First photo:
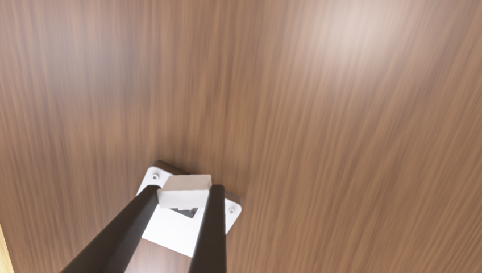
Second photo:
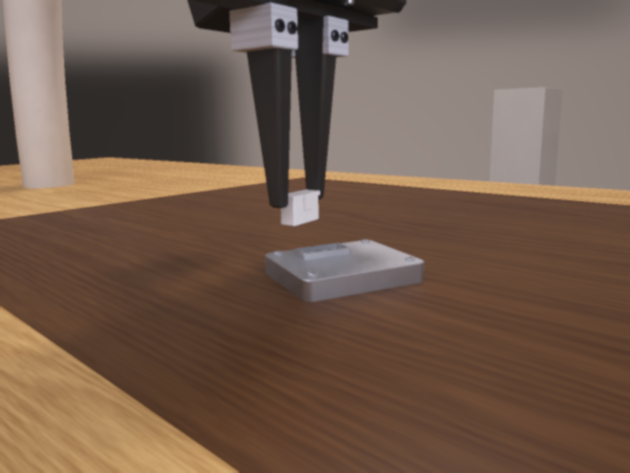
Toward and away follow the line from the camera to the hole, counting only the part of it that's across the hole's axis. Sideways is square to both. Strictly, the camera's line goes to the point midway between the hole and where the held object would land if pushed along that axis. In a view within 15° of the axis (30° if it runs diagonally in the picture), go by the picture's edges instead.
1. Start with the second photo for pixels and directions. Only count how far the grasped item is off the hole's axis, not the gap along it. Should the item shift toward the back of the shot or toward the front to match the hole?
Toward the front

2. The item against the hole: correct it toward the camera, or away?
toward the camera

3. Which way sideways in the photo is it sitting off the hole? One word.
left

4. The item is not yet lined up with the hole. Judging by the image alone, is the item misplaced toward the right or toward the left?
Toward the left
